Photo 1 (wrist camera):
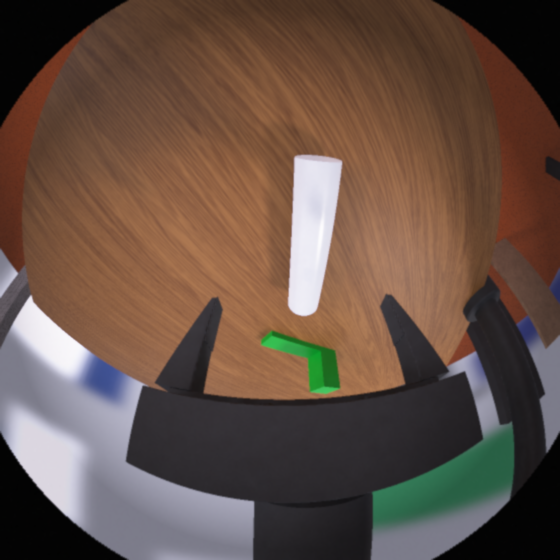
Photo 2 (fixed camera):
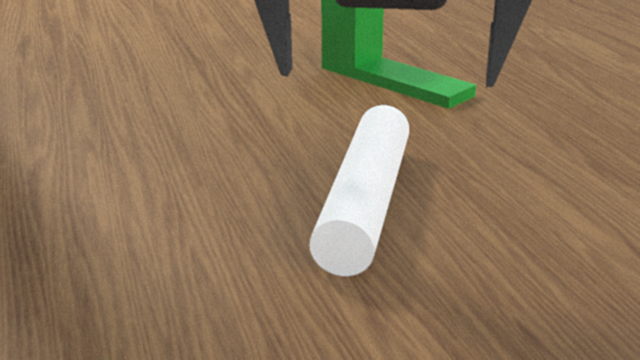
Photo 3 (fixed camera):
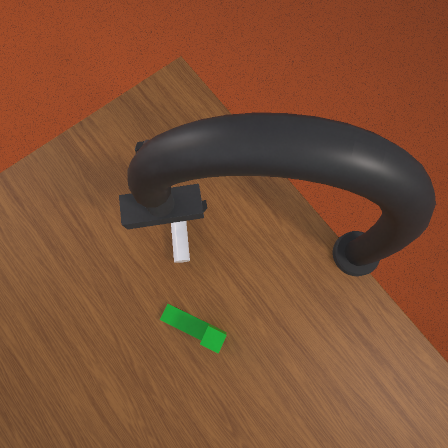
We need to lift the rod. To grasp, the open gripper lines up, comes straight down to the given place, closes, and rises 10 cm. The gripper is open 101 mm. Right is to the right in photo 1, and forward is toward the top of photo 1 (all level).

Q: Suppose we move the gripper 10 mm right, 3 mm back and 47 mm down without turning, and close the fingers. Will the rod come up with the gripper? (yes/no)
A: no

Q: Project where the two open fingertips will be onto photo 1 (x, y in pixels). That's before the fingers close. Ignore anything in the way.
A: (247, 259) and (372, 258)

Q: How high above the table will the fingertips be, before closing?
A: 30 mm

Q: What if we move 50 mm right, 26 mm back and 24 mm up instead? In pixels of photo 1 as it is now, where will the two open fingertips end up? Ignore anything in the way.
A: (301, 360) and (432, 345)

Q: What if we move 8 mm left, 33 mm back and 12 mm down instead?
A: (223, 319) and (353, 317)

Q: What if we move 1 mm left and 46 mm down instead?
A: (233, 257) and (361, 256)

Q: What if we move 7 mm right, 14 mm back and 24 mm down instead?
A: (241, 290) and (374, 288)
